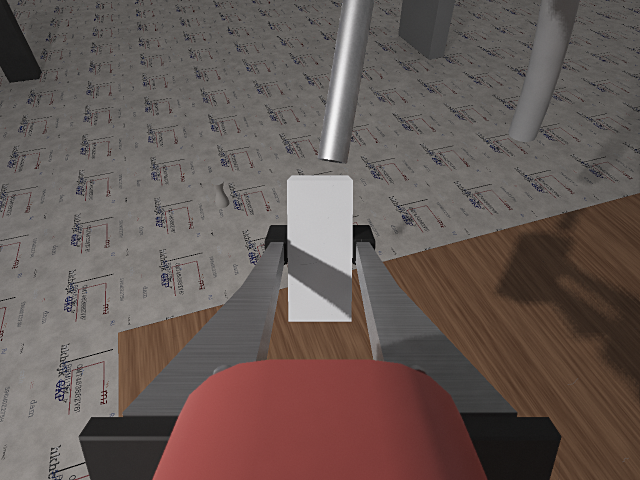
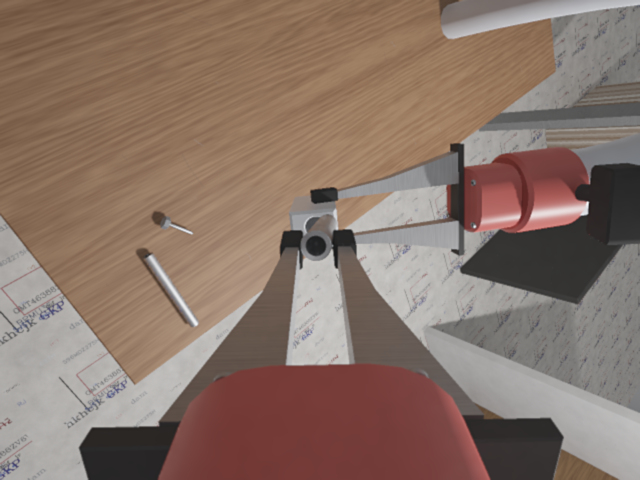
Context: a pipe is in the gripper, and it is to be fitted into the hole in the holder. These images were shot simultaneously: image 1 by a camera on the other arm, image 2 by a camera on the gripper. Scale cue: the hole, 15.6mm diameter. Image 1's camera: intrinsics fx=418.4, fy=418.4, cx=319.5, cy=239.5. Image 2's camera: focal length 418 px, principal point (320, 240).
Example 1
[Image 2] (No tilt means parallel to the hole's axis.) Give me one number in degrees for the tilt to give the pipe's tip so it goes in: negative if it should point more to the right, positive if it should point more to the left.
+3°
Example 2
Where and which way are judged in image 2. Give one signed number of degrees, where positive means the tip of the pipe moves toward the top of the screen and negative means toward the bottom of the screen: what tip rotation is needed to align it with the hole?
9
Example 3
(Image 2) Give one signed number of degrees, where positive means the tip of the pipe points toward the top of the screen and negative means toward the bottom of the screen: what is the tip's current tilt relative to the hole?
-9
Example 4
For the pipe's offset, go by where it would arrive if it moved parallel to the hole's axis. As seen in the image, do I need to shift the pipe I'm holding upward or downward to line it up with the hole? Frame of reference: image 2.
downward
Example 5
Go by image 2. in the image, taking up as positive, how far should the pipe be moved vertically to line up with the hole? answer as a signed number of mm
-4 mm
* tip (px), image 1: (332, 161)
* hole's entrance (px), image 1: (324, 175)
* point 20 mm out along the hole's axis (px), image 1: (324, 131)
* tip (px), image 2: (327, 223)
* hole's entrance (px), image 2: (315, 227)
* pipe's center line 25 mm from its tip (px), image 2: (325, 226)
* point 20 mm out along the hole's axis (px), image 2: (315, 234)
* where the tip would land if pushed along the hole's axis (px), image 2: (327, 221)
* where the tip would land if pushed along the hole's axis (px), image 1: (332, 175)
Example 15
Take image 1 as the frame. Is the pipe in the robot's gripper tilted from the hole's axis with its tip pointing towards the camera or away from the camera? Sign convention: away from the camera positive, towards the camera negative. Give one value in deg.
-2
